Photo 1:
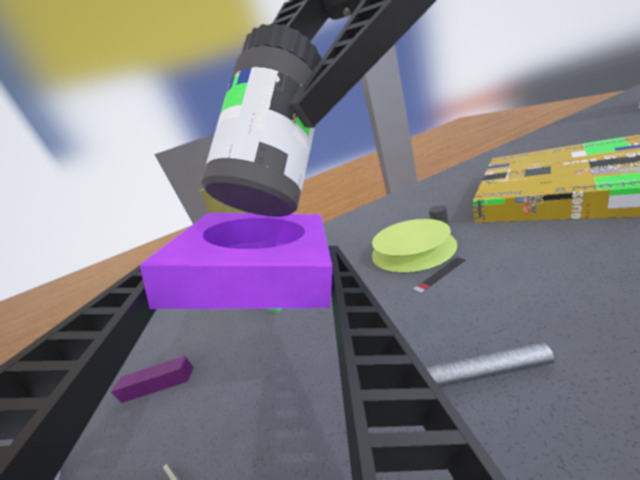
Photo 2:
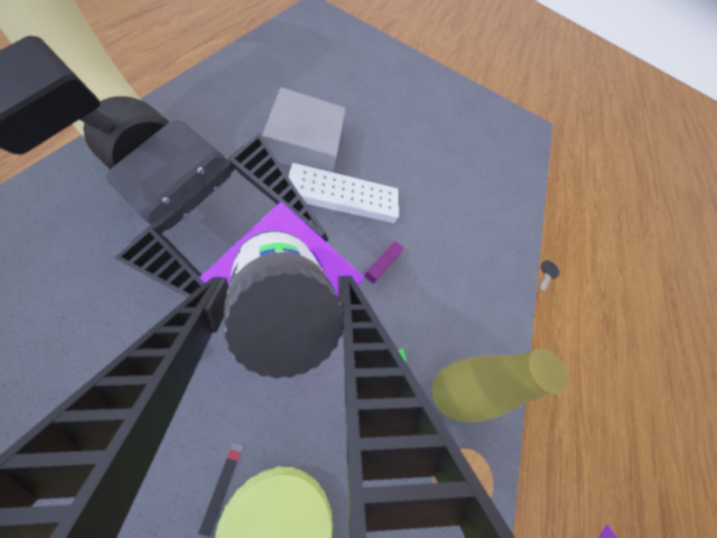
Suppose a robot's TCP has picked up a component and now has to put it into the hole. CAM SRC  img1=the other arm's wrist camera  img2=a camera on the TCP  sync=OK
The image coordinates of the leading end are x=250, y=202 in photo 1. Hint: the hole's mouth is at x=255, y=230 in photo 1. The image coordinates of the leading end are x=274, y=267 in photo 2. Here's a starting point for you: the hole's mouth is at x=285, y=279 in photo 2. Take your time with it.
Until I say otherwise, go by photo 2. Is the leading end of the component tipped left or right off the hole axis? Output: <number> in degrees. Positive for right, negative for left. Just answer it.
-15
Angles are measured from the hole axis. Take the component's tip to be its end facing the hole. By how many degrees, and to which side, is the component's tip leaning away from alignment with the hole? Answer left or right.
15 degrees, left
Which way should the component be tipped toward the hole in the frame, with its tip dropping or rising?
dropping
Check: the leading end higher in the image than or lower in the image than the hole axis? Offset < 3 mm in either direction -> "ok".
Higher
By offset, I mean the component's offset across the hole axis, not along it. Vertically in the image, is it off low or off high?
High
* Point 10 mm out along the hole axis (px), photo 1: x=254, y=212
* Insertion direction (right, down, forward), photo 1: [-0.03, 0.93, 0.37]
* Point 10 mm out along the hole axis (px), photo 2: x=282, y=276
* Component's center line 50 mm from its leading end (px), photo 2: x=281, y=298
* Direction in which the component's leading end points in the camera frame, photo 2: [-0.31, -0.32, 0.90]
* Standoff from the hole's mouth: 16.4 mm
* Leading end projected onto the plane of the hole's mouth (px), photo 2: x=279, y=272
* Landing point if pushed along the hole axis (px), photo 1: x=252, y=234
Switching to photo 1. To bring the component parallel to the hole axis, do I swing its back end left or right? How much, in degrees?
Left, 16°
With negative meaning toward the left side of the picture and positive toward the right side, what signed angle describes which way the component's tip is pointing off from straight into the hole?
-16°
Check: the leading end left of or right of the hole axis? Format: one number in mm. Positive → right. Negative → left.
-1.8
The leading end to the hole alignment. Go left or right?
Right
